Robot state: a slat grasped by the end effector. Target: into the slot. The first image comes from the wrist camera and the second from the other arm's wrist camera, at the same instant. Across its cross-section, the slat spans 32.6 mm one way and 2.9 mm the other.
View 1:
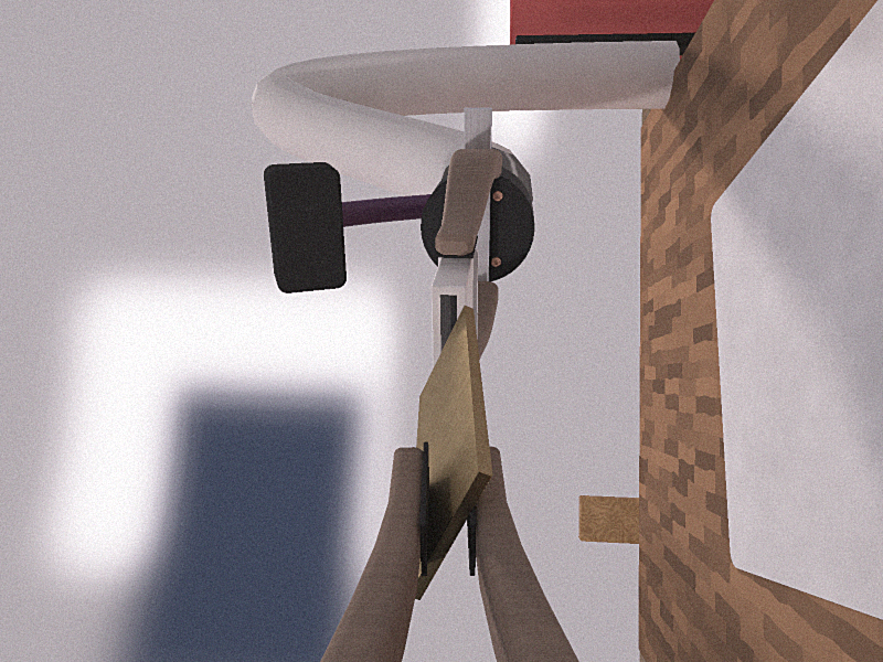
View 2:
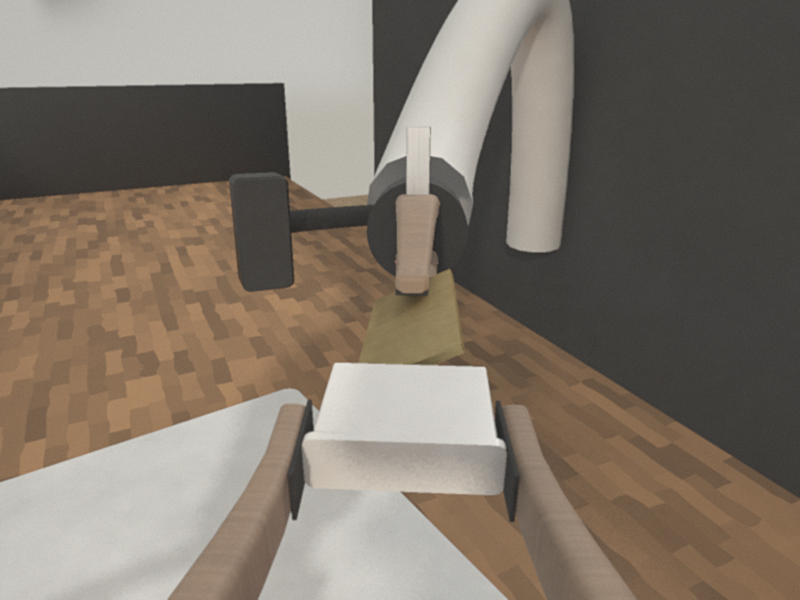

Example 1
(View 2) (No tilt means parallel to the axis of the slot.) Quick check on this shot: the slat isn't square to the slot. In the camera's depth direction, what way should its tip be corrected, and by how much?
Away from the camera, 6°

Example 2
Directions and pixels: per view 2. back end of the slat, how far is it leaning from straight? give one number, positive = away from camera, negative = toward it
+6°

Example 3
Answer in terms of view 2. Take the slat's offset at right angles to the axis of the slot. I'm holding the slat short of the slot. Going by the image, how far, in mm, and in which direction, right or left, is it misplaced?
0.7 mm, left

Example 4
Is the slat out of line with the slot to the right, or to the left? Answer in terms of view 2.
left
